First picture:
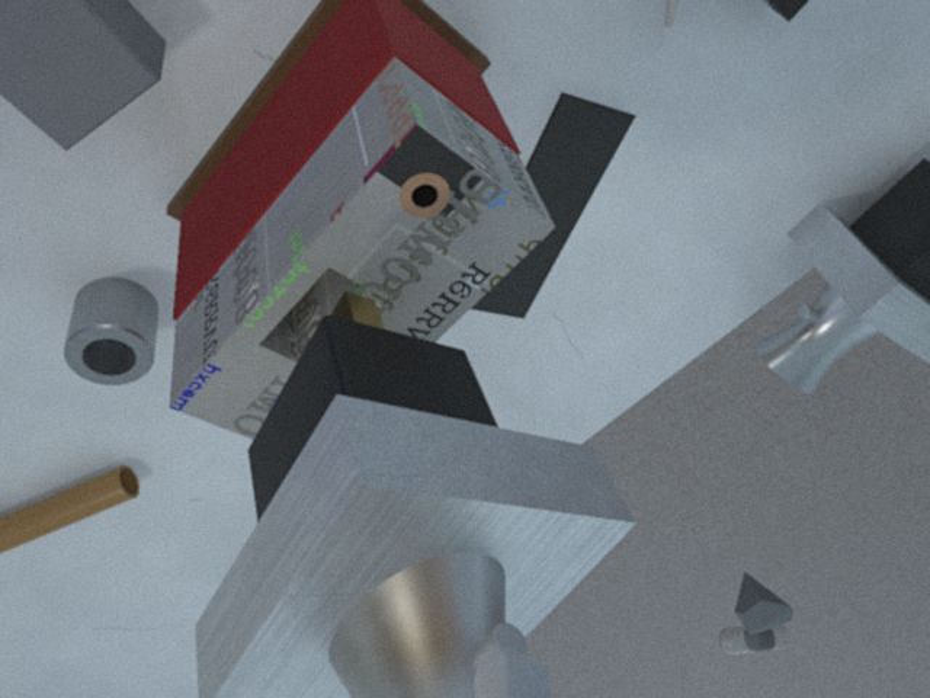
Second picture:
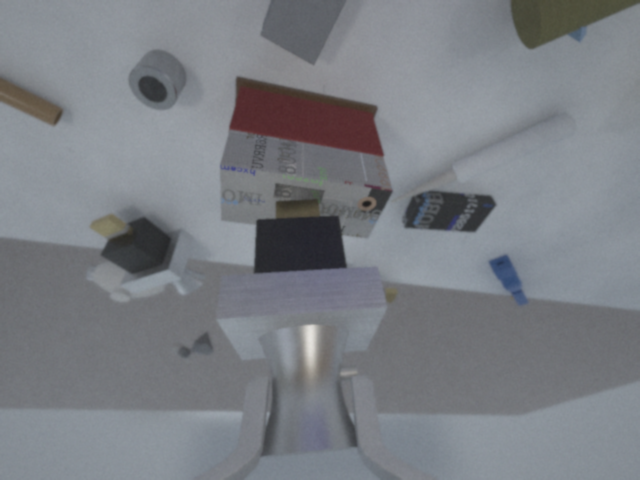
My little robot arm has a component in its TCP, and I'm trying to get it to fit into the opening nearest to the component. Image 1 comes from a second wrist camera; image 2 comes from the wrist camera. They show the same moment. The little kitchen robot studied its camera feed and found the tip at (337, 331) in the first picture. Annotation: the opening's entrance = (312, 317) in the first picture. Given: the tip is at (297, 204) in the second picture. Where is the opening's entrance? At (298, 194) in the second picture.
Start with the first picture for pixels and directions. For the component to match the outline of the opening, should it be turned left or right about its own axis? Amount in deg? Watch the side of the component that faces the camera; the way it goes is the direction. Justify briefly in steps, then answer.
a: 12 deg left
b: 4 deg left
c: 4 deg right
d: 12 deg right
Across its tip, its midline runs from (323, 328) to (350, 335)
Matched to the opening, that would run from (324, 326) to (349, 337)
So it's rolled about 12° left
Answer: d
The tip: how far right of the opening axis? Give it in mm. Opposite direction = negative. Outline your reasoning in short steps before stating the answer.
Tip at (337, 331), opening at (312, 317)
Gap along the axis ≈ 0.9 mm
Pushed straight in, it lands at (336, 328)
Its miss has a component of 22.6 px right
Scale that way ≈ 5.58 px/mm
Offset = 22.6 / 5.58 = 4.1 mm
Answer: 4.1
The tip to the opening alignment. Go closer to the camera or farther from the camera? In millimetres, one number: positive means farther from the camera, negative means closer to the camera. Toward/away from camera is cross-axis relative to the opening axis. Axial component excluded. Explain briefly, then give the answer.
The first picture: tip at (337, 331), opening at (312, 317)
The second picture: tip at (297, 204), opening at (298, 194)
Let g be the gap along the axis, d the offset away from the first picture's camera, and s the offset to the right in the first picture
s ≈ 4.1 mm
In the first picture it looks 3.1 mm out along the axis: 0.65 g + 0.76 d - 0.02 s = 3.1
In the second picture it looks -0.7 mm across the axis (right is positive): -0.84 d + 0.54 s = -0.7
Solving: g = 0.8 mm, d = 3.5 mm
Answer: -3.5
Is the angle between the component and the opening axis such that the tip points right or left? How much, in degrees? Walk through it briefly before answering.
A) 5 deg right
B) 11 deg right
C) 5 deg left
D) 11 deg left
Tip at (337, 331)
50 mm back along its center line: (400, 561)
If it were straight, that would be at (370, 568)
The difference has a component of 30.6 px right
At about 7.25 px/mm, that's 30.6 / 7.25 = 4.2 mm
Its tail end leans asin(4.2 / 50) = 5° that way, so its tip points left
Answer: C
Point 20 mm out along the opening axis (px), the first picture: (321, 396)
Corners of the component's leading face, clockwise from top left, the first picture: (344, 291), (372, 298), (330, 369), (303, 363)
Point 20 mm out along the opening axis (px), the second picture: (298, 228)
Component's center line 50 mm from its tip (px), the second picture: (302, 310)
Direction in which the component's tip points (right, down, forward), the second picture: [-0.08, -0.81, 0.59]
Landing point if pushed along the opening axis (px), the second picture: (297, 202)
